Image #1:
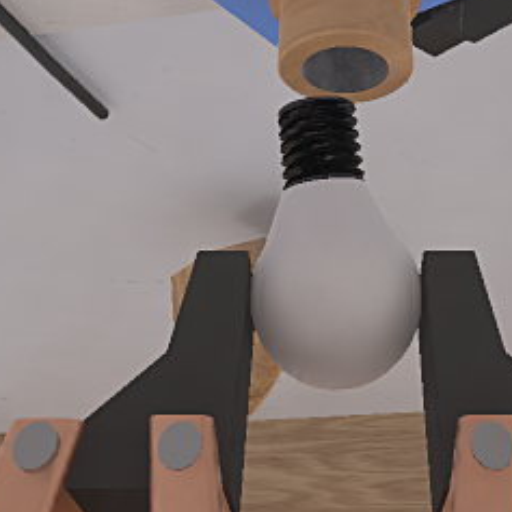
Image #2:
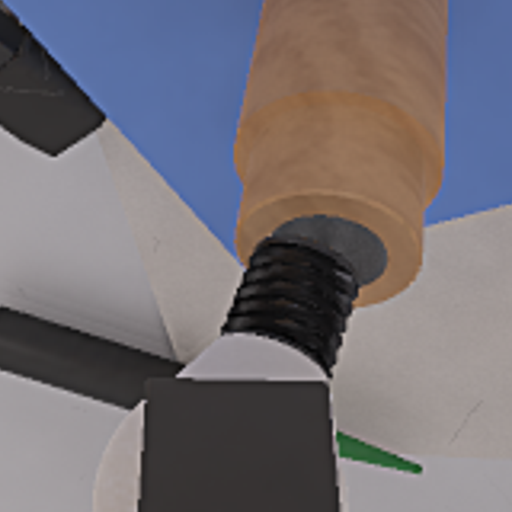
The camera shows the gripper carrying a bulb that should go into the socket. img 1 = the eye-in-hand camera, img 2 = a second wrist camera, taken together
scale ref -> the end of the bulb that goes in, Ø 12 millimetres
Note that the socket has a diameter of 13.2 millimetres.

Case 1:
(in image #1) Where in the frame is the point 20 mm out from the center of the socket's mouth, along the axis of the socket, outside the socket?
(346, 196)
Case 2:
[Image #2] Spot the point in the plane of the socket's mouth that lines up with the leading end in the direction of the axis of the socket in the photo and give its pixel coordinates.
(312, 226)
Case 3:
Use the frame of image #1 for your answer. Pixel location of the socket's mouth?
(345, 70)
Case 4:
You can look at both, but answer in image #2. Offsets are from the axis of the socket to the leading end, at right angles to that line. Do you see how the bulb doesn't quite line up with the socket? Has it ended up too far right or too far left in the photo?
It's ended up too far left.
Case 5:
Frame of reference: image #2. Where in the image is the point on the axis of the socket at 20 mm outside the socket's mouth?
(308, 419)
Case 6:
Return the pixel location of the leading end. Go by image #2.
(307, 266)
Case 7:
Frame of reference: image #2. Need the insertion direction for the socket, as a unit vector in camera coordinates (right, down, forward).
[0.15, -0.67, 0.73]
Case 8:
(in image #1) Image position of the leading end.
(316, 108)
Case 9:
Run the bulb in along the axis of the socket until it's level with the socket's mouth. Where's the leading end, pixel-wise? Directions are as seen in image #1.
(316, 77)
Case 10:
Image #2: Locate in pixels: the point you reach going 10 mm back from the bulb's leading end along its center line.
(276, 350)
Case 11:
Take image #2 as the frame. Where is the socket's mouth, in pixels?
(327, 254)
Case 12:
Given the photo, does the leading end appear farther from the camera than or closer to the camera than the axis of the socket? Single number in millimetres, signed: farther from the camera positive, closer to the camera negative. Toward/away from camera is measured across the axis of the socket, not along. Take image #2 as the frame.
-4.4
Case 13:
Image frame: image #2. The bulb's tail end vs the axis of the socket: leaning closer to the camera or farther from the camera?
farther
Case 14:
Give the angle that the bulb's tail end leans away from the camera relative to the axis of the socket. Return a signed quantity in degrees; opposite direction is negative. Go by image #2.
6
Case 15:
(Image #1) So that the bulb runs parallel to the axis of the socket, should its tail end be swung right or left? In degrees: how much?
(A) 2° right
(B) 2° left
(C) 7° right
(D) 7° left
D
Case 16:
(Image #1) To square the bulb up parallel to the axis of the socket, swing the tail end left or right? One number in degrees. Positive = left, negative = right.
7
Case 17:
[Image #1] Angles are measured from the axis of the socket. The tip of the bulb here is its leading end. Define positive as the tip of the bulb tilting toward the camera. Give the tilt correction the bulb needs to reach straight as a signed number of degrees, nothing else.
-11
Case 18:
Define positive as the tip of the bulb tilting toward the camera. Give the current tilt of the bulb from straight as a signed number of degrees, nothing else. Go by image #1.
11
